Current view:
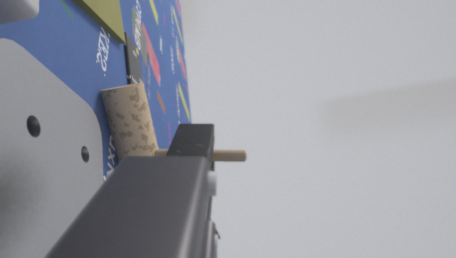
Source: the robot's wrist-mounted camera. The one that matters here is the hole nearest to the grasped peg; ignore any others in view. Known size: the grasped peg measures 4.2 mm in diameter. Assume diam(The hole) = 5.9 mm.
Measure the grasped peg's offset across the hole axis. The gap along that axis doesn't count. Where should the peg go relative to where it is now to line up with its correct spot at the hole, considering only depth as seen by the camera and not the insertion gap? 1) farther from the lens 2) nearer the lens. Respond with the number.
2

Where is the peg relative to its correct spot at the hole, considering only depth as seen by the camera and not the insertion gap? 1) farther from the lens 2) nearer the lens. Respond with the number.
1

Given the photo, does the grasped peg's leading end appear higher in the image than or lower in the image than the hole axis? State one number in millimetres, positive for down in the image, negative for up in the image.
4.4

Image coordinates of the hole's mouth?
(85, 154)

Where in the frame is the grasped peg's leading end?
(154, 155)

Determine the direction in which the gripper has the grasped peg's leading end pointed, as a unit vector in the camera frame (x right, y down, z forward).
[-1.00, -0.01, 0.01]

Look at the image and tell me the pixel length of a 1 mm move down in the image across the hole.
2.9

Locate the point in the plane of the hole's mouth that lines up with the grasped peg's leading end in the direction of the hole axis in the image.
(91, 166)

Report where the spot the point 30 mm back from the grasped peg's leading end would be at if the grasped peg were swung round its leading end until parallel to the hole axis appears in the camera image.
(238, 140)
